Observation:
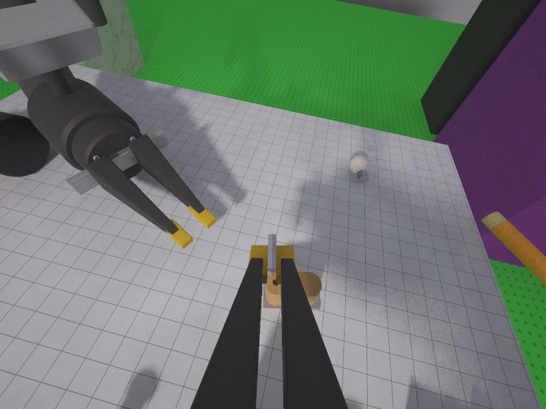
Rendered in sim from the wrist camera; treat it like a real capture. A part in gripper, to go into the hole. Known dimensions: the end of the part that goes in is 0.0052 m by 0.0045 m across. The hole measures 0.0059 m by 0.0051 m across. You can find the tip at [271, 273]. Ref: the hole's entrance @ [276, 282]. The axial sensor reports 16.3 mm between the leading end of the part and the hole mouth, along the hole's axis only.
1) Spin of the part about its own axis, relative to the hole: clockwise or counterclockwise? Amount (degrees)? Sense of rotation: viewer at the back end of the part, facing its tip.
Unclear from this view: somewhere between 6° clockwise and 29° counterclockwise. A closer look or another angle would help.
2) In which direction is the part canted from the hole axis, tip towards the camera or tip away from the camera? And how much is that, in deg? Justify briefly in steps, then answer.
If it were straight, the part would be seen about 21° from end-on
It's seen about 21° from end-on
Its back end leans 21 - 21 = 0°
Answer: 0°
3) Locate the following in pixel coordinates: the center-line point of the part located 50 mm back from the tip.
[272, 238]
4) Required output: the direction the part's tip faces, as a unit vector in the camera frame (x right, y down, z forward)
[-0.01, 0.60, 0.80]
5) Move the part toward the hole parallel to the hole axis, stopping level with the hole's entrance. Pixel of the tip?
[271, 281]
